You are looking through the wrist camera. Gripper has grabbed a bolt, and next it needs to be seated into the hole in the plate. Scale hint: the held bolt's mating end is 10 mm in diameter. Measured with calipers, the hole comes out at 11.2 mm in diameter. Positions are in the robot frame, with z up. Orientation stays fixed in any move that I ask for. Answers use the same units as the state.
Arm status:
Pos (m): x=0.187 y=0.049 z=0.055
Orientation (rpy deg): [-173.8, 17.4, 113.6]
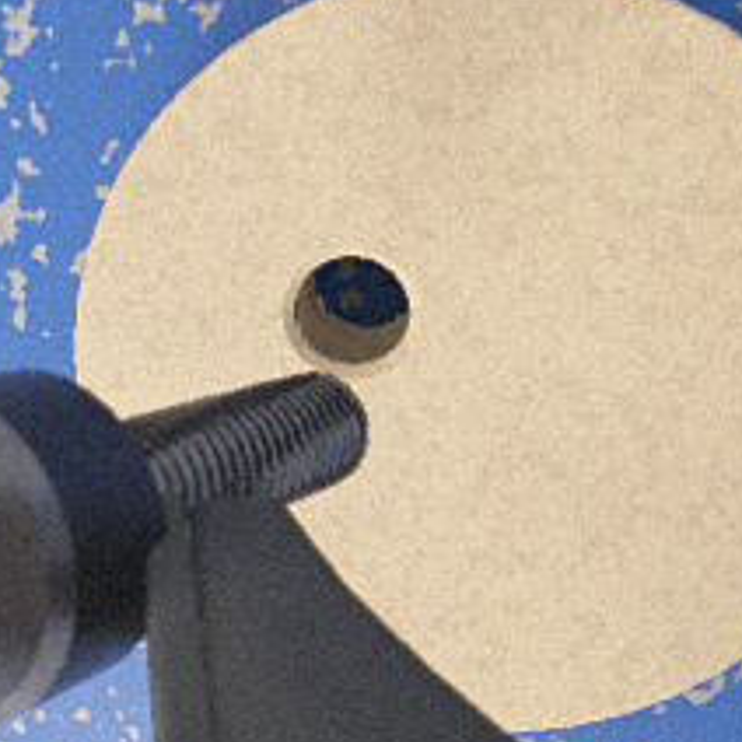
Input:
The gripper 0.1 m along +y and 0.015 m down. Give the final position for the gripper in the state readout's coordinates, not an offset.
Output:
x=0.187 y=0.149 z=0.040
